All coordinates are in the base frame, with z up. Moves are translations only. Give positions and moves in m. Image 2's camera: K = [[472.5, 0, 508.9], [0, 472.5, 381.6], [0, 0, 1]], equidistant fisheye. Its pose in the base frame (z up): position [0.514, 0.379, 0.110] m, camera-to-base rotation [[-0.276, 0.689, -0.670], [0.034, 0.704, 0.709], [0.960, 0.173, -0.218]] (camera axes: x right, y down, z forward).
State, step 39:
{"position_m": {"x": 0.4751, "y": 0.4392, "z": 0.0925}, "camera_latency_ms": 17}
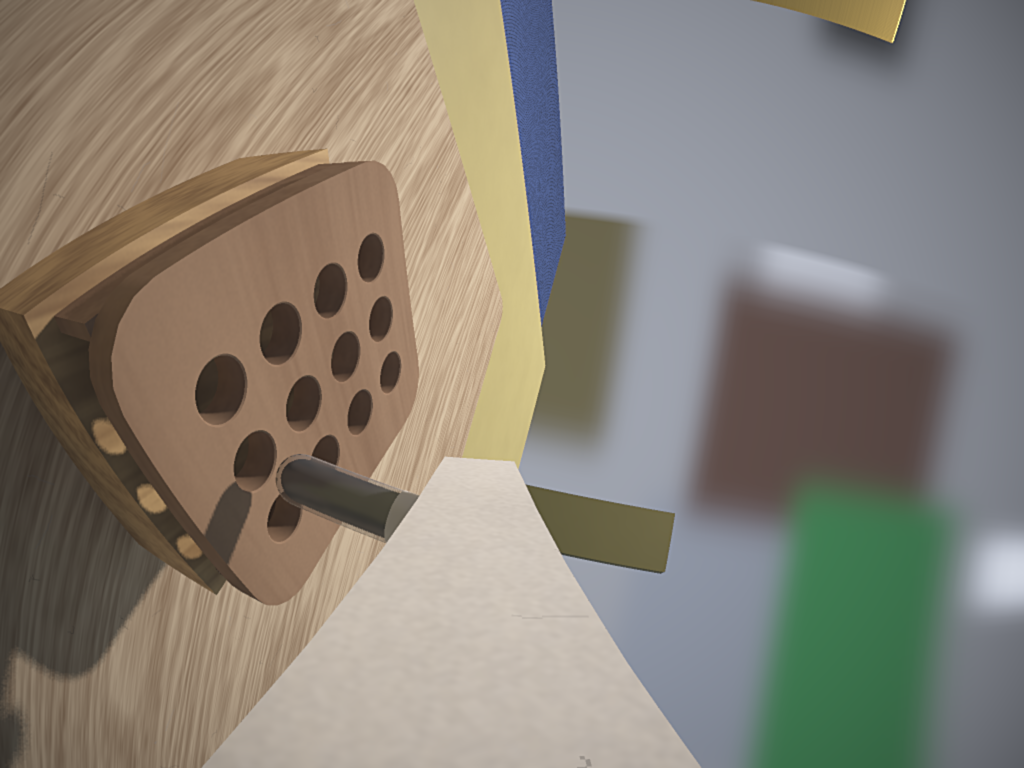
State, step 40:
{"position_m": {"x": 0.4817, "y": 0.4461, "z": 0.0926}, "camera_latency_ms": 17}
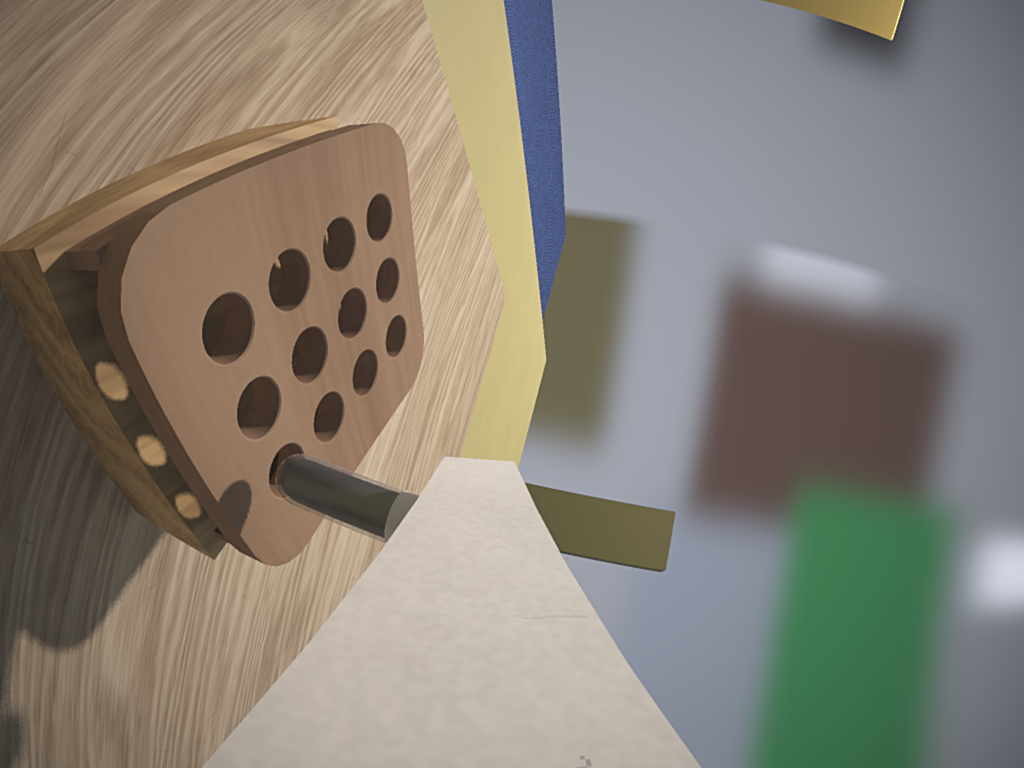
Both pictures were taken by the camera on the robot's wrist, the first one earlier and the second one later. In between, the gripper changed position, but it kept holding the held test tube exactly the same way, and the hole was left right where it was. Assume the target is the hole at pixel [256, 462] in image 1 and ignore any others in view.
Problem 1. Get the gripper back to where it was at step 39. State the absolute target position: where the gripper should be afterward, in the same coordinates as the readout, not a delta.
{"x": 0.4751, "y": 0.4392, "z": 0.0925}
